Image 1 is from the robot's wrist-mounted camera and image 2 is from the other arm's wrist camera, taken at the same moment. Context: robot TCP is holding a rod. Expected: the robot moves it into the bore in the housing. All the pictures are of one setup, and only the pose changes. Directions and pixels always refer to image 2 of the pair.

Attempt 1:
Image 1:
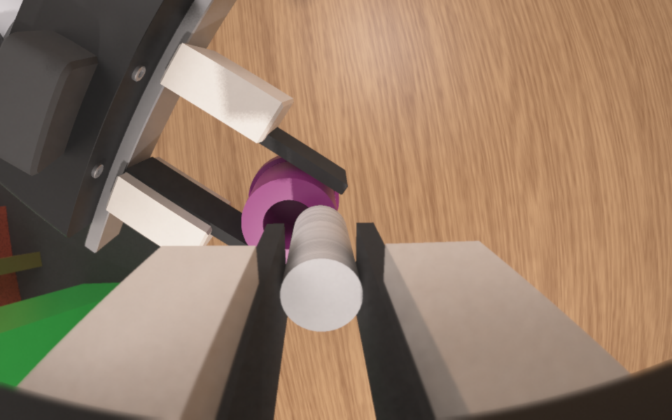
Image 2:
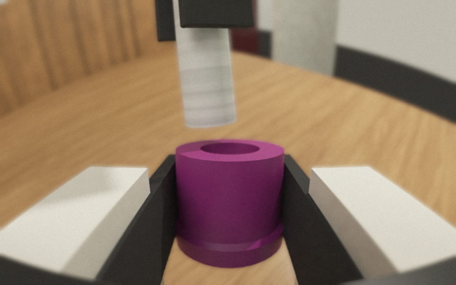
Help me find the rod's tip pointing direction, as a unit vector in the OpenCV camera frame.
[0.09, 0.96, 0.26]

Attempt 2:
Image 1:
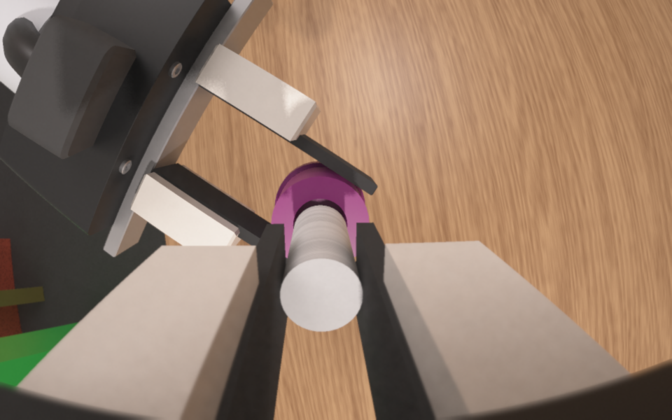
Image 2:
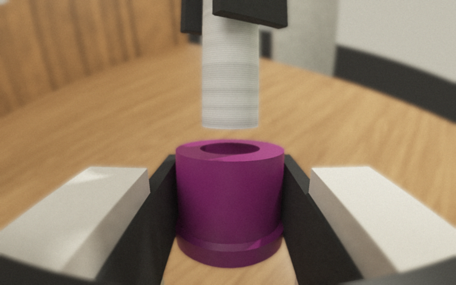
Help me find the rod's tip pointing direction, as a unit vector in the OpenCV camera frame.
[-0.01, 0.98, 0.19]

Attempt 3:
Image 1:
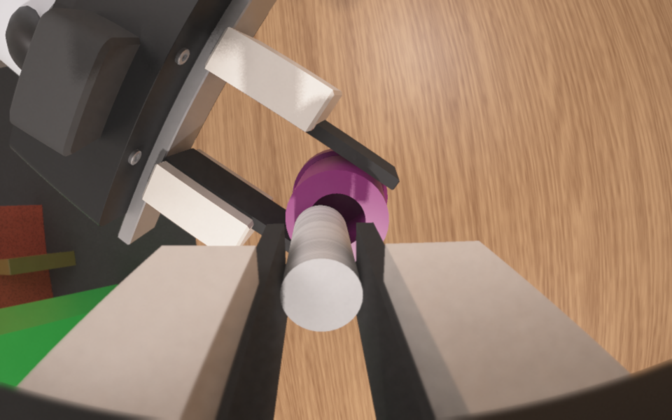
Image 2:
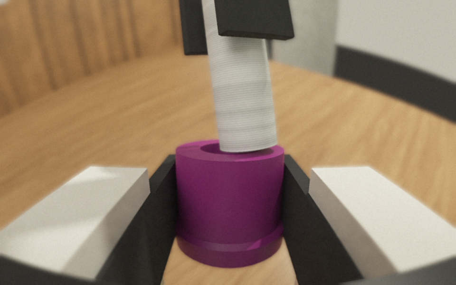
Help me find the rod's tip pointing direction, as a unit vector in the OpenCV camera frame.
[0.12, 0.98, 0.16]
